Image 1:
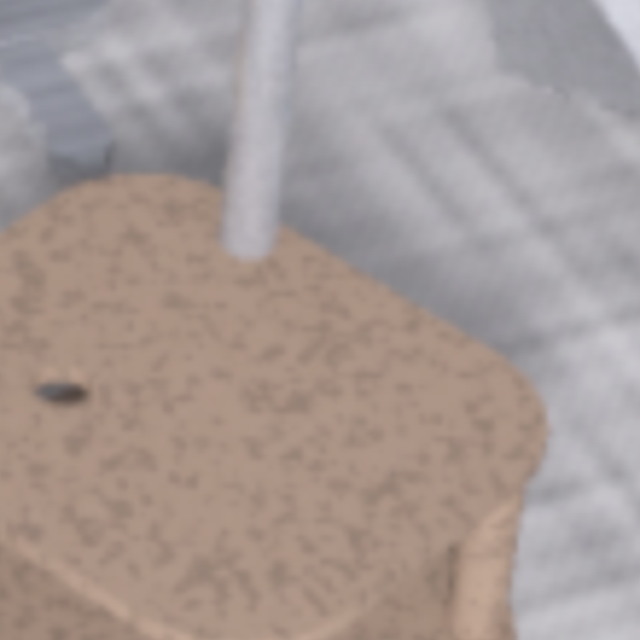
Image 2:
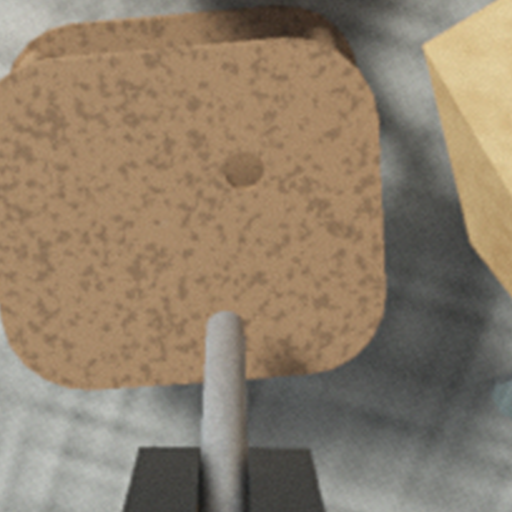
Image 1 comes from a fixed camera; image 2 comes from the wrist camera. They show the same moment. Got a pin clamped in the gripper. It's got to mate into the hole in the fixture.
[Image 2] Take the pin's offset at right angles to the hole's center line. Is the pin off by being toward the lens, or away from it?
Away from the lens, 17 mm.
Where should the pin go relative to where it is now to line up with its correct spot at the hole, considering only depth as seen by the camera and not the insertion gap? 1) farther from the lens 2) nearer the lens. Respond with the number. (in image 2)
2
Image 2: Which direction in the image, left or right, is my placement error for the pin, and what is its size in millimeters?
Left, 2 mm
